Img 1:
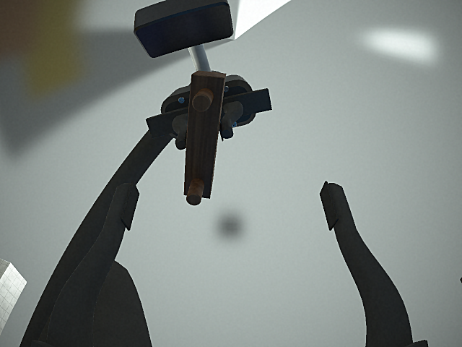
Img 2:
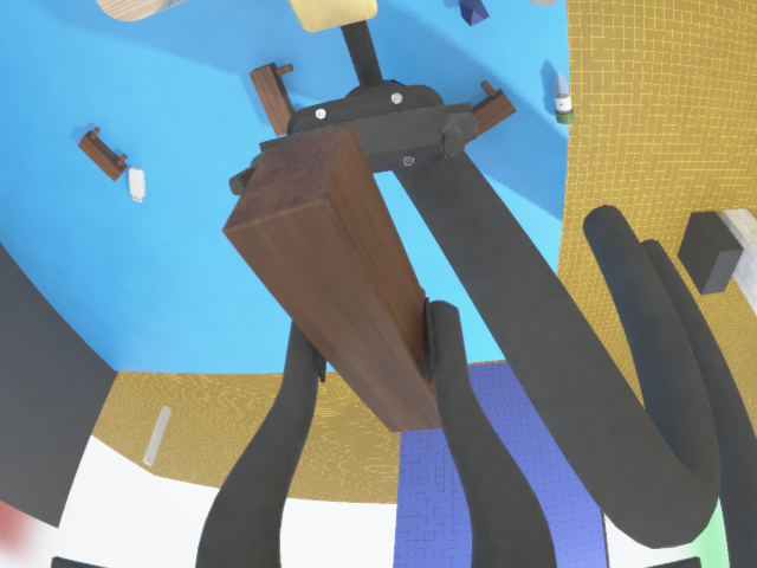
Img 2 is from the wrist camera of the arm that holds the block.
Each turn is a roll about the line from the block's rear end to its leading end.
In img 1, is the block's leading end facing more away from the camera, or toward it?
Toward

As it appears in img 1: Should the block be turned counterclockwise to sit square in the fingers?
Yes
